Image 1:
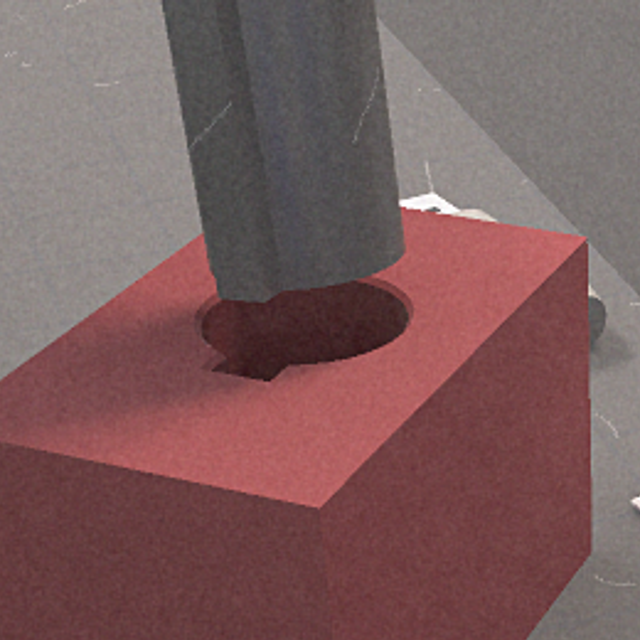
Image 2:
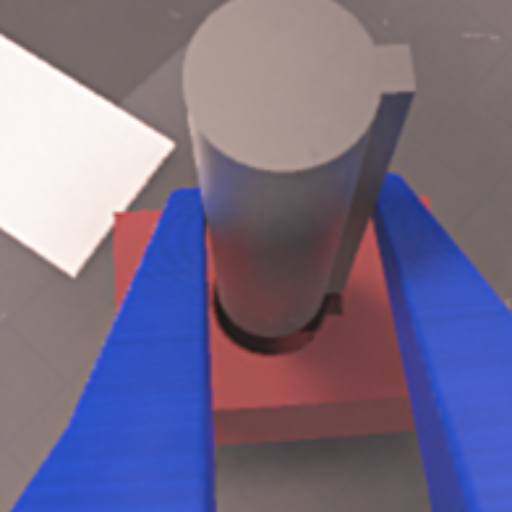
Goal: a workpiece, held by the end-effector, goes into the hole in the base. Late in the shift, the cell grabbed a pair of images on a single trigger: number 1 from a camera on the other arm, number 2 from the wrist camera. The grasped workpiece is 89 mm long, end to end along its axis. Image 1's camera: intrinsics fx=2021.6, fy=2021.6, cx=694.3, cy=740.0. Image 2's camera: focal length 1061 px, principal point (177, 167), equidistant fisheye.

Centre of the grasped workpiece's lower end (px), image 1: (308, 256)
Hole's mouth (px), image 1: (304, 315)
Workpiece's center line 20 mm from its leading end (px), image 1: (274, 37)
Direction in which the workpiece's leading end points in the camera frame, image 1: [0.05, 0.85, 0.53]
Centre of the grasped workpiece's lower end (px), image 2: (271, 284)
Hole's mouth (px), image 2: (269, 300)
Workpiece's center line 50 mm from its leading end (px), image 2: (276, 199)
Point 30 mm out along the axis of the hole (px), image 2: (283, 241)
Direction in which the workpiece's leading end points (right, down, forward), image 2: [0.07, 0.32, 0.94]
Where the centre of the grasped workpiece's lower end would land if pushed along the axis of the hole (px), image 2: (268, 294)
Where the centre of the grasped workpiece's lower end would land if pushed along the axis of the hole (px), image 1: (314, 316)
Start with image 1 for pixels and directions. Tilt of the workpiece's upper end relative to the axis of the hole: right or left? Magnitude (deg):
Left, 3°
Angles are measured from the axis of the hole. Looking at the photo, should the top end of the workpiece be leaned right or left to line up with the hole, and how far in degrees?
Right, 3°
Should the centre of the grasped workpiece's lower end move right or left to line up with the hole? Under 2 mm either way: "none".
none
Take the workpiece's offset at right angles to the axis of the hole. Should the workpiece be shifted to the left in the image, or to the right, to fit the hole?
It should be shifted to the left.
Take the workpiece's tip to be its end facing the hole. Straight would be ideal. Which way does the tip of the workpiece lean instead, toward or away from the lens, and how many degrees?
Toward the lens, 6°
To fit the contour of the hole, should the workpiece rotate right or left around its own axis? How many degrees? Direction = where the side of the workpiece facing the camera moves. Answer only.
0°
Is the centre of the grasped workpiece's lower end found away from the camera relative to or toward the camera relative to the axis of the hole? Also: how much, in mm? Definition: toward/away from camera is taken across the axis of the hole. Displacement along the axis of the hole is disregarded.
Toward, 0.5 mm
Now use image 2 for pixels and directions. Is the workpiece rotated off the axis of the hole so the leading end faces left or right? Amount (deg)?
Right, 2°
